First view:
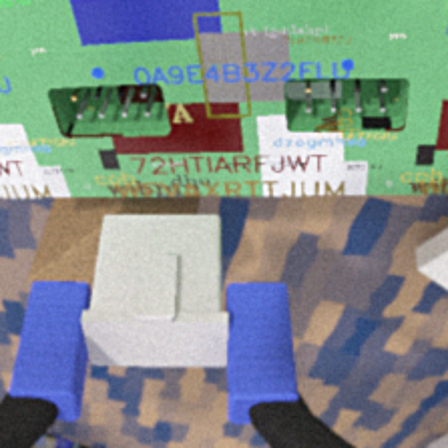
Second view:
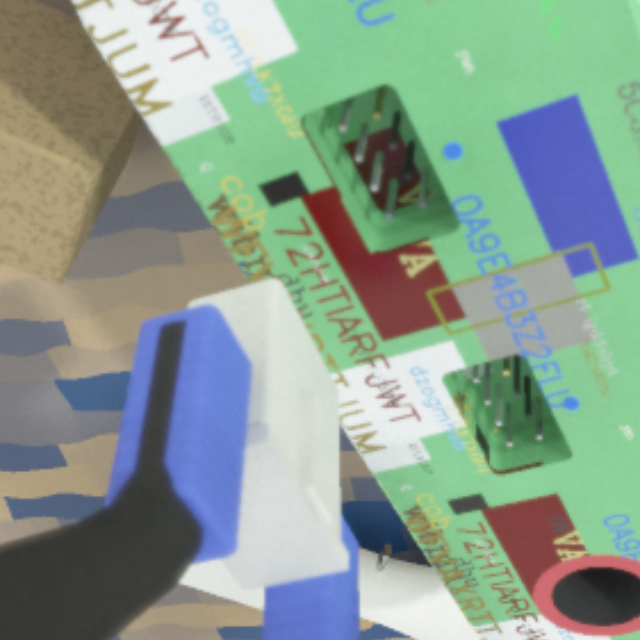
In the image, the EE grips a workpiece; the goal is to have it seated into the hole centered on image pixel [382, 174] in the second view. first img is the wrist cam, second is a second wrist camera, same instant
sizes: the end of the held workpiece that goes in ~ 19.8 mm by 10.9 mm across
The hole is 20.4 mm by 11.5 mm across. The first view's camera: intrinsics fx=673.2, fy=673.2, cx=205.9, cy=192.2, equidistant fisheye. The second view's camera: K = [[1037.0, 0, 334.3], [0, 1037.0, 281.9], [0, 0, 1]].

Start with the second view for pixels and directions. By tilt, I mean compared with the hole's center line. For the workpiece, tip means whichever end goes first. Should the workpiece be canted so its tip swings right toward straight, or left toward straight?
Right
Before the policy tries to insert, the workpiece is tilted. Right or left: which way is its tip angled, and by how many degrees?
Left, 7 degrees
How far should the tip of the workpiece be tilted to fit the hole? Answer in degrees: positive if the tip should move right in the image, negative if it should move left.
+7°
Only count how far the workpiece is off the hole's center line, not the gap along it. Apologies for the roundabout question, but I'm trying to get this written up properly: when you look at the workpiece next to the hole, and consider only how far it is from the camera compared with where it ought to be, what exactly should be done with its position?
Move it closer to the camera
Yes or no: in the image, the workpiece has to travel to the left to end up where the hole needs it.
No
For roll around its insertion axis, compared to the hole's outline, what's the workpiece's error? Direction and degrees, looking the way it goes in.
Clockwise 6°
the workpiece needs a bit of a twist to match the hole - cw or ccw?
ccw
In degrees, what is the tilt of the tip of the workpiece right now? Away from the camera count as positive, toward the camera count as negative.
-2°
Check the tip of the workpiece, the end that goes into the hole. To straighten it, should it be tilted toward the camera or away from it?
Away from it
